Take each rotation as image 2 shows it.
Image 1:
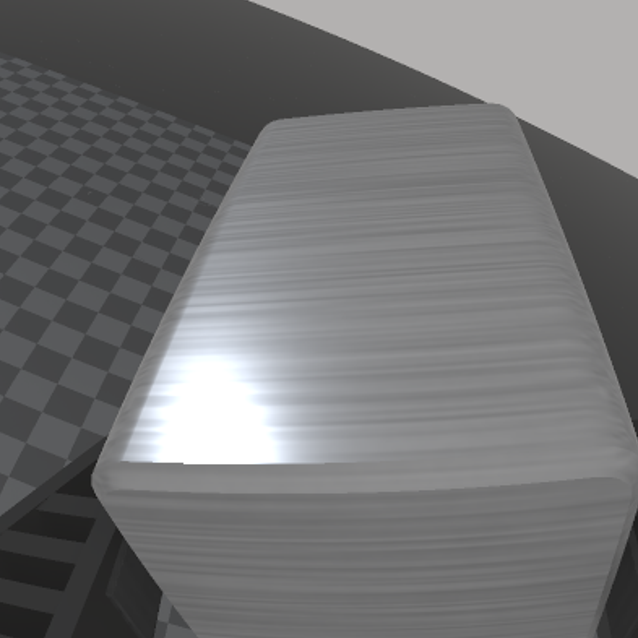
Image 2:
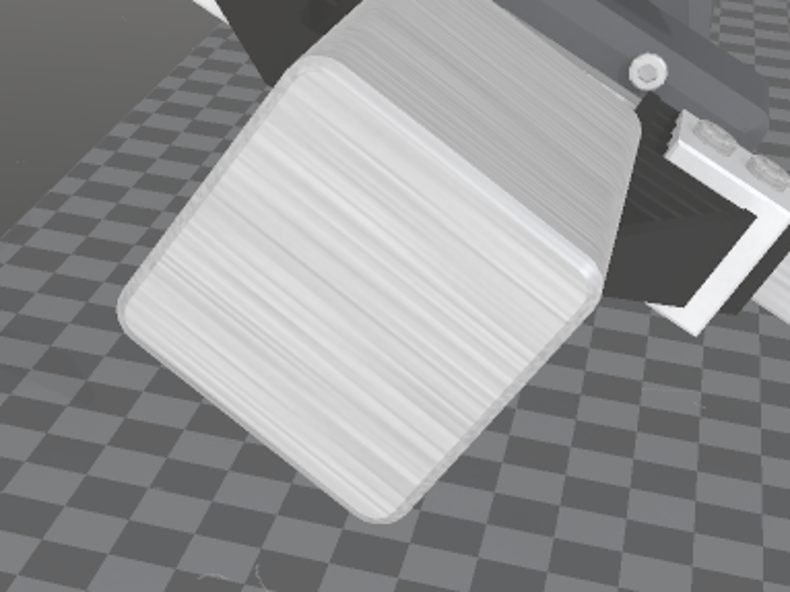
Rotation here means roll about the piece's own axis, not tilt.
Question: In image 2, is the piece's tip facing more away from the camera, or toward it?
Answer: toward

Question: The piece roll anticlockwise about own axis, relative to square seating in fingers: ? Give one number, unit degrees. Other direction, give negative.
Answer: -4

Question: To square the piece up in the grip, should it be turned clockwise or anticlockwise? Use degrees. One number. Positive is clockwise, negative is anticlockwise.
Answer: -4
